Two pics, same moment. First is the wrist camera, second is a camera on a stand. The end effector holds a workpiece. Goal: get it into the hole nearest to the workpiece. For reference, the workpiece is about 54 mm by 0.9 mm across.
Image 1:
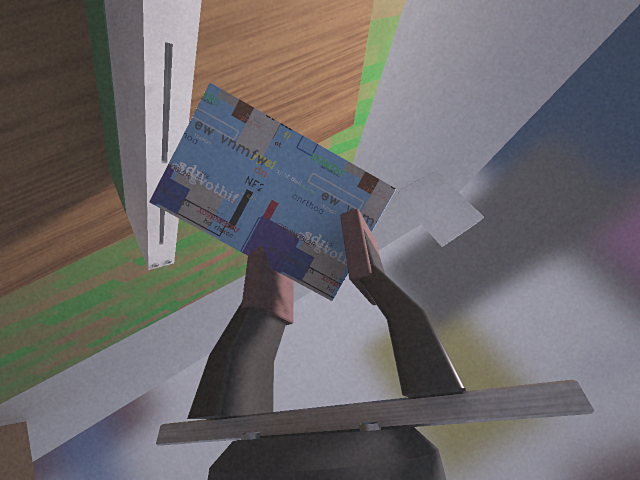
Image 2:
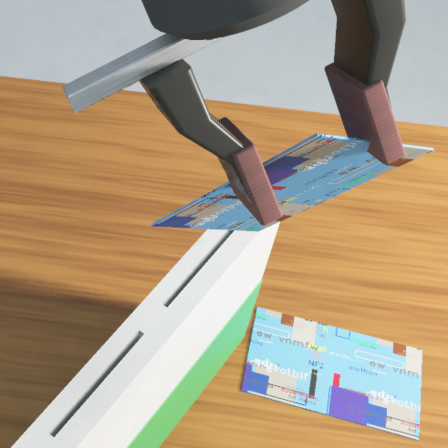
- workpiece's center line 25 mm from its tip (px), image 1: (234, 173)

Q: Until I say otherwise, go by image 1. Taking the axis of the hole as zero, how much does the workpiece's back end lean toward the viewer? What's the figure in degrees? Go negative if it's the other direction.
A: -13

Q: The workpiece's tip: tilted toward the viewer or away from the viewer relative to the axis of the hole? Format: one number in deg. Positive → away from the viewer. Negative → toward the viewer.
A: -13
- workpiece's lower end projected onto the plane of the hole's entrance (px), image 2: (198, 261)
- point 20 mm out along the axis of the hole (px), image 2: (209, 230)

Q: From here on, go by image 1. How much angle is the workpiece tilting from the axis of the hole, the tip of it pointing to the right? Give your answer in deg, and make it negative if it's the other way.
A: -31

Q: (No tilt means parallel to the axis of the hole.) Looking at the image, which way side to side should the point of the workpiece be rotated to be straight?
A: Right
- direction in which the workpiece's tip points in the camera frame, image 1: [-0.87, -0.48, -0.04]
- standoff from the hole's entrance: 20.3 mm

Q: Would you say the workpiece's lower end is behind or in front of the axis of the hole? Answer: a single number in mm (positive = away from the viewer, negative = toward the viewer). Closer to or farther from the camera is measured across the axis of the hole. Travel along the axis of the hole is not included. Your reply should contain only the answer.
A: -0.7
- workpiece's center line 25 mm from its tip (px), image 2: (249, 206)

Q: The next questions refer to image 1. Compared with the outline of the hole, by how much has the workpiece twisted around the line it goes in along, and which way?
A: Clockwise, 38°.
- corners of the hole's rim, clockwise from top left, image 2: (234, 221), (239, 224), (167, 307), (161, 304)
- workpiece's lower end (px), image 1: (179, 143)
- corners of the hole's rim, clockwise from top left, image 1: (165, 42), (172, 44), (167, 163), (161, 163)
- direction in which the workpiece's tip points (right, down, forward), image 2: [-0.50, 0.35, 0.80]

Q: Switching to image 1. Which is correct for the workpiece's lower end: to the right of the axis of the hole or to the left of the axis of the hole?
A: left
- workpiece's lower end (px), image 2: (206, 228)
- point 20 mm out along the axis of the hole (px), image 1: (183, 142)
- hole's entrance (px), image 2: (202, 262)
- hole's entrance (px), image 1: (166, 113)
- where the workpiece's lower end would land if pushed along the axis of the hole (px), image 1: (162, 112)

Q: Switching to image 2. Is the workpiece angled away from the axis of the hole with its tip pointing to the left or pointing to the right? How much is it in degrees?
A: 32° left

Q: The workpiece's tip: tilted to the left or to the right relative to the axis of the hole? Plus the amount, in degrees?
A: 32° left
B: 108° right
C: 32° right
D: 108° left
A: A
